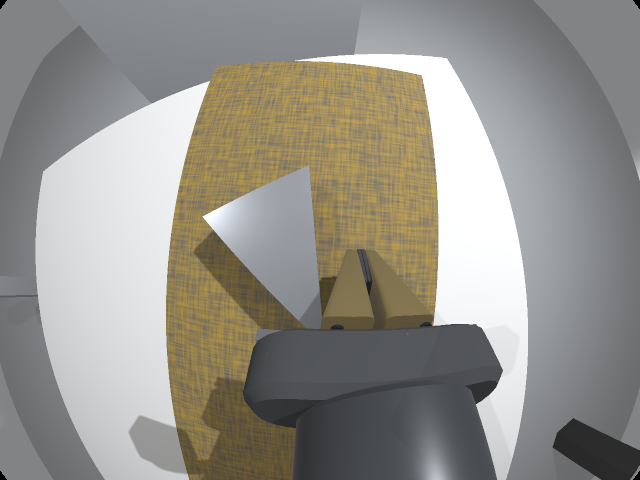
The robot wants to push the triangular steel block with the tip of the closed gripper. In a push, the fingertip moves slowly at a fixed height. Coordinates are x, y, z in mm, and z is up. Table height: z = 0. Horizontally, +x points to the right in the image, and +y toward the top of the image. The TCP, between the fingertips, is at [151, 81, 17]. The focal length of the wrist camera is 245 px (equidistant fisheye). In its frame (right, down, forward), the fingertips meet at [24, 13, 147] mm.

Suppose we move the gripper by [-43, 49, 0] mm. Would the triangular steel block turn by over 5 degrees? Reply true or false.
true

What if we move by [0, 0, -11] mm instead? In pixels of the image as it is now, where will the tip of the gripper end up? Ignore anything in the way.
[356, 261]

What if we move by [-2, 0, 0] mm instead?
[356, 260]

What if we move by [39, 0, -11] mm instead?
[413, 260]

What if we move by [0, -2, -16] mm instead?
[355, 264]

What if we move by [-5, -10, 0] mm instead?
[351, 277]

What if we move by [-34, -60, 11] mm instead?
[302, 363]
